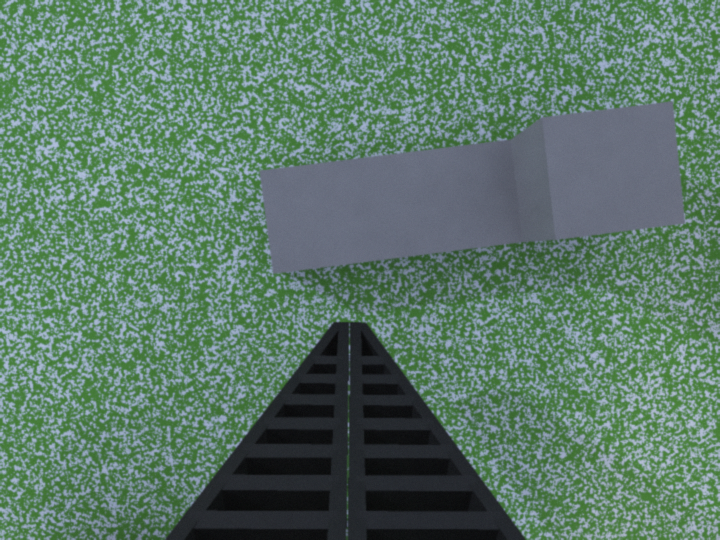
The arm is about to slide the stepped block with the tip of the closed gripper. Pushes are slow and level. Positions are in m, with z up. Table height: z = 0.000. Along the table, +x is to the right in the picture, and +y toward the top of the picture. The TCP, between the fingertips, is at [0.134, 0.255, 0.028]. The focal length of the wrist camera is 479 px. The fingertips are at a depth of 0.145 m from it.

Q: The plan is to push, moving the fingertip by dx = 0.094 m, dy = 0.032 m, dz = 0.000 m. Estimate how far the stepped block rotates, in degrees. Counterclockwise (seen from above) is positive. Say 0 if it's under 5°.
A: 0

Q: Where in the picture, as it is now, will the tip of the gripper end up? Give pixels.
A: [657, 232]

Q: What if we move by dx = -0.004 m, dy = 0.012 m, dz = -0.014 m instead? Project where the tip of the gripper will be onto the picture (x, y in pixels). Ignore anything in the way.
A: [337, 294]

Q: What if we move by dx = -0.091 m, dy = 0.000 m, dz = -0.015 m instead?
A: [73, 331]

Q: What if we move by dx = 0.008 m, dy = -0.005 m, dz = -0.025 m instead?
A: [372, 339]
